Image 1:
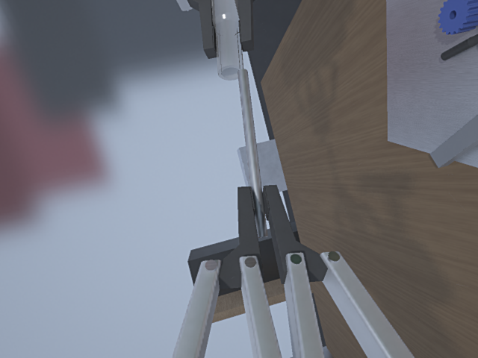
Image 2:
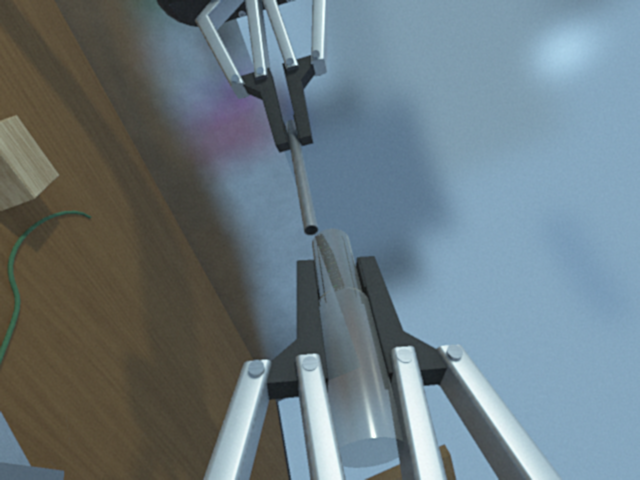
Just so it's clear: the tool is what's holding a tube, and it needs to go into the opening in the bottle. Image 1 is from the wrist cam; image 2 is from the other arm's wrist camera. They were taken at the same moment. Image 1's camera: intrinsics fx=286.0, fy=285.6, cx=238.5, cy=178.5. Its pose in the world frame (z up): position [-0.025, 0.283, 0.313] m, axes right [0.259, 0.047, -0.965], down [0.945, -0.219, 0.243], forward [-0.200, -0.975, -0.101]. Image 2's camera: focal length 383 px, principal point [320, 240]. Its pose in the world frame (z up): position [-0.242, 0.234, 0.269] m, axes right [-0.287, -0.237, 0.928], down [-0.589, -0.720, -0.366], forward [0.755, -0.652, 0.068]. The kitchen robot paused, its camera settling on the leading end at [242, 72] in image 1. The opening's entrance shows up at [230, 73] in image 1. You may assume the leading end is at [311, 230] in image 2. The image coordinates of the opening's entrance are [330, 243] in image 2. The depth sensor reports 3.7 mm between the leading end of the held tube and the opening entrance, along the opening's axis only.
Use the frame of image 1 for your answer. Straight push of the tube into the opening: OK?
No. Swing the tube's back end 3° away from the viewer, pivoting on its leading end. Shift the tube 7.0 mm to the left and 5.9 mm away from the viewer. Then guide it straight in.
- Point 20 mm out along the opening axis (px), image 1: [232, 103]
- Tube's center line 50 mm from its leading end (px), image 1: [251, 151]
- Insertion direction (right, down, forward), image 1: [-0.07, -0.97, 0.22]
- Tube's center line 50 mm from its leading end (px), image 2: [298, 165]
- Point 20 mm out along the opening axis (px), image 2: [325, 214]
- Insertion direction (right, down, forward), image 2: [0.10, 0.65, -0.75]
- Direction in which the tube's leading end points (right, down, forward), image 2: [0.14, 0.68, -0.72]
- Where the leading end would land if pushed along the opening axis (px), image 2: [311, 235]
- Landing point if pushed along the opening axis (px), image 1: [242, 66]
